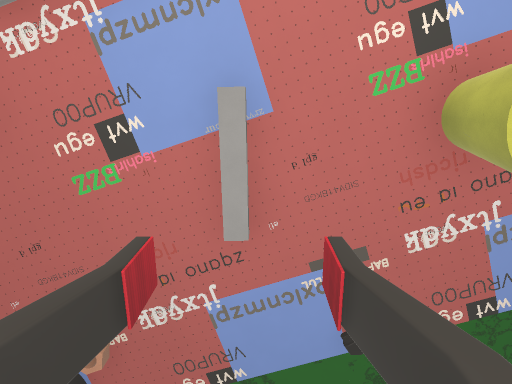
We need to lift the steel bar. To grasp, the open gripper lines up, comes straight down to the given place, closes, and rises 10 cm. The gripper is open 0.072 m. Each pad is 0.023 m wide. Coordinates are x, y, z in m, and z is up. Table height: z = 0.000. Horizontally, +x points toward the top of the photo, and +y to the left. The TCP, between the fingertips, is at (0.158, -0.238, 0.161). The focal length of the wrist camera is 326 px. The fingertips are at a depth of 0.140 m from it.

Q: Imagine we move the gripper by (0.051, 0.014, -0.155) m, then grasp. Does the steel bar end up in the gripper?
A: Yes

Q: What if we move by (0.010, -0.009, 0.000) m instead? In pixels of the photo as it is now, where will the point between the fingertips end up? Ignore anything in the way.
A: (260, 239)

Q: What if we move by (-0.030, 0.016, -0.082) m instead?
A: (224, 246)

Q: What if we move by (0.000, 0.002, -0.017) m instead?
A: (237, 244)

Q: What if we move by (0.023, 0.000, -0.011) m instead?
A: (240, 202)

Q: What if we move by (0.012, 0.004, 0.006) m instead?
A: (227, 241)

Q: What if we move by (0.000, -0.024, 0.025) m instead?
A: (301, 293)

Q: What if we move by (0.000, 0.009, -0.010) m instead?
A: (221, 250)

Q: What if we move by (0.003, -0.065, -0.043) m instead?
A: (361, 221)
